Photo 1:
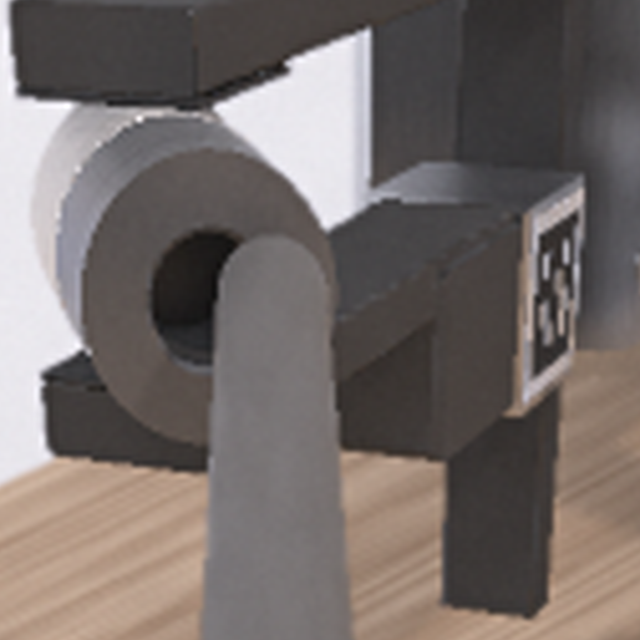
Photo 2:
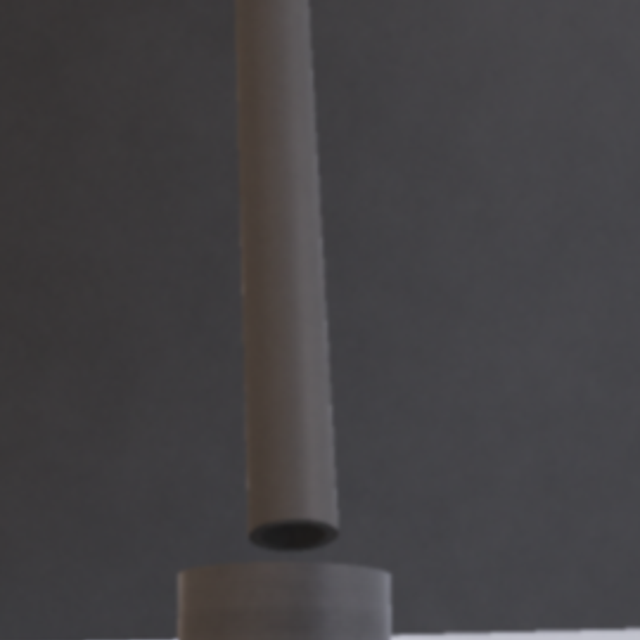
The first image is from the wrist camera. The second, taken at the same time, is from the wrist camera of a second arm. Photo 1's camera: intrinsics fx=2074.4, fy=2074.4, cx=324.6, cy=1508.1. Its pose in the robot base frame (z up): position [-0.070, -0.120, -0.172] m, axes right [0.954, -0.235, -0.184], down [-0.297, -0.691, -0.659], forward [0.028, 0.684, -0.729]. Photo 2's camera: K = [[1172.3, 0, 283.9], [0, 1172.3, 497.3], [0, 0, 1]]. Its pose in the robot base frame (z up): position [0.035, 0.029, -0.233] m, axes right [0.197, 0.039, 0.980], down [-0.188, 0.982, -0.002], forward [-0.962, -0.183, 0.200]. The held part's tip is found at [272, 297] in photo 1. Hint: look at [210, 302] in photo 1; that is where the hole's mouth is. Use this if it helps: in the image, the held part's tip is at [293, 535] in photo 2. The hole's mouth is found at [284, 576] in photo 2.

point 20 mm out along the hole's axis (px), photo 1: [279, 392]
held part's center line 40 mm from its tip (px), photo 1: [276, 551]
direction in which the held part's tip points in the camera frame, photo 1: [-0.02, -0.71, 0.71]
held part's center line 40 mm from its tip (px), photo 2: [275, 104]
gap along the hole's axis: 2.6 mm
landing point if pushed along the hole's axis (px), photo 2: [293, 570]
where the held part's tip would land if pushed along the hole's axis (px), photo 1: [263, 287]

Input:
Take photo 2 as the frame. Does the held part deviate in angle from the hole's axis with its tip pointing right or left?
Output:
right

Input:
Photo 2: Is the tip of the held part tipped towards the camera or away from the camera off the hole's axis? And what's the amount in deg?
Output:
towards, 12°

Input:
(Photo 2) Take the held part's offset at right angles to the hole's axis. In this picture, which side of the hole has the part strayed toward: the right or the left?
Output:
It has strayed toward the right.

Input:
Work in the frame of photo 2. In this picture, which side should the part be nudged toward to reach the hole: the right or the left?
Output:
It should be nudged toward the left.

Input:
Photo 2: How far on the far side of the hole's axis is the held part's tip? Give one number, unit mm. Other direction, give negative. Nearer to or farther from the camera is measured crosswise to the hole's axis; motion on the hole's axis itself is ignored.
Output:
-3.3

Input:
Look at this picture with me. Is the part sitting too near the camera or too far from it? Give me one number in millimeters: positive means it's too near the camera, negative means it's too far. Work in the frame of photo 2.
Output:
+3.3 mm

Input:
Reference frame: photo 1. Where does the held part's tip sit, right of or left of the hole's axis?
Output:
right
